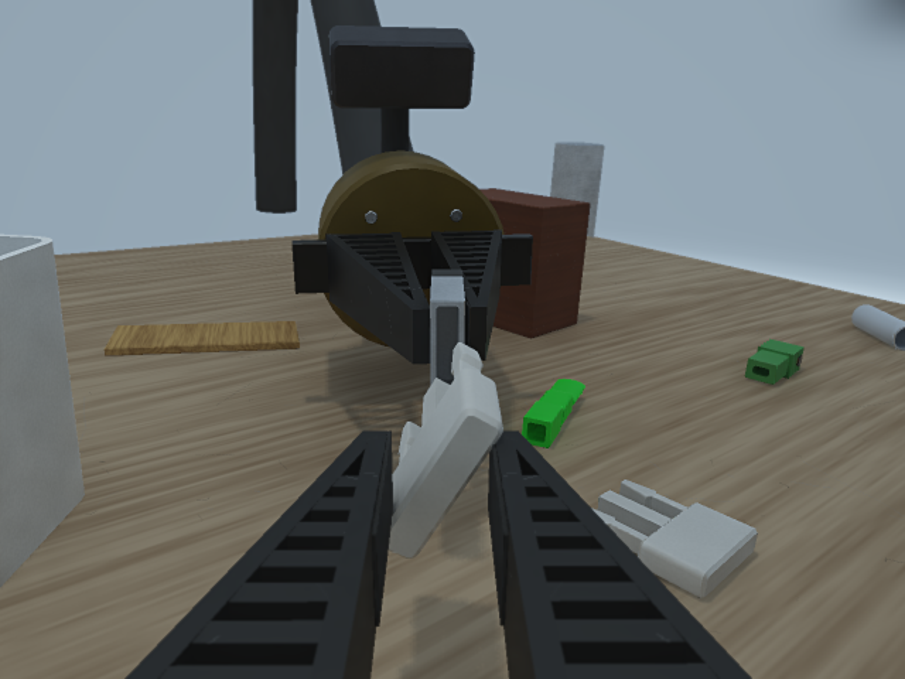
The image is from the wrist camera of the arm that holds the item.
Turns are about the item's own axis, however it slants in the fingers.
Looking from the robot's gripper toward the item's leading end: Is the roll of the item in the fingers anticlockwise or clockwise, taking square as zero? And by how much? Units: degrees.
Clockwise, 30.5°
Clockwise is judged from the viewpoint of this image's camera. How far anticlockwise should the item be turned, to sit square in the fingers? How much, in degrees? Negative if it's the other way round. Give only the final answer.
+30.5
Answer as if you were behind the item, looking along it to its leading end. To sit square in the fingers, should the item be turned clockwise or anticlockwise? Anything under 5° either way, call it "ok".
Anticlockwise
